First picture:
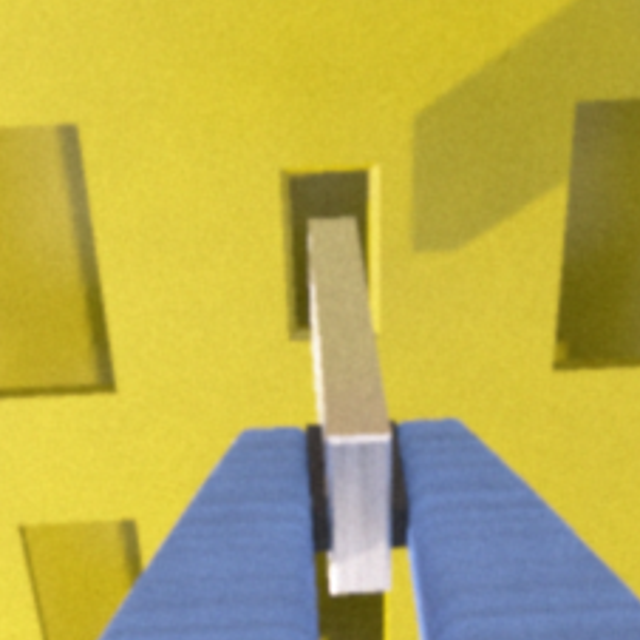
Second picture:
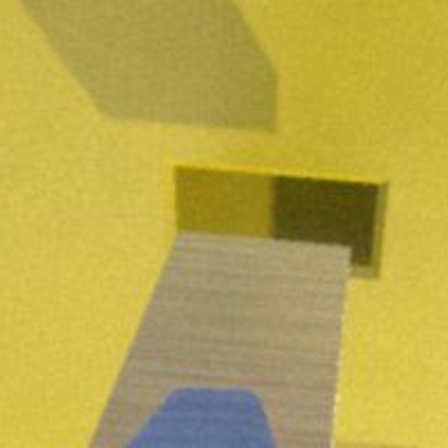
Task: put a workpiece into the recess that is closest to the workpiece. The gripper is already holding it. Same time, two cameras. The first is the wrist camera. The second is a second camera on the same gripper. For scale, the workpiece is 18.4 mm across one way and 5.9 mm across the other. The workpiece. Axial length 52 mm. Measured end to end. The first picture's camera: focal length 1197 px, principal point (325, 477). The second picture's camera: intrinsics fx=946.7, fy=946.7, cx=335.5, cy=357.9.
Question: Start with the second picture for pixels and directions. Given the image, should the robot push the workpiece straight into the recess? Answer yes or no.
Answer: Yes. It's lined up and straight, so guide it straight in.
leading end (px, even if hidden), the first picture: (333, 284)
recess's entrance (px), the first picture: (331, 256)
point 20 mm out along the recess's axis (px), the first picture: (340, 323)
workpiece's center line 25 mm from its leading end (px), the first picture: (344, 378)
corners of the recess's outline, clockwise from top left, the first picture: (288, 176), (370, 172), (372, 330), (296, 334)
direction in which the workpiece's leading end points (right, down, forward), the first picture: [-0.04, -0.56, 0.82]
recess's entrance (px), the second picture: (273, 222)
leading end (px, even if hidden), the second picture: (264, 261)
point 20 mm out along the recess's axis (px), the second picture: (250, 316)
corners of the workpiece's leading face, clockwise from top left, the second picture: (182, 233), (347, 248), (343, 289), (183, 274)
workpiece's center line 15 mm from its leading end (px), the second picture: (244, 340)
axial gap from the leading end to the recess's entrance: 9 mm
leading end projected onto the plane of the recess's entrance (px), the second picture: (273, 224)
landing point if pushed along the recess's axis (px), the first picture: (329, 256)
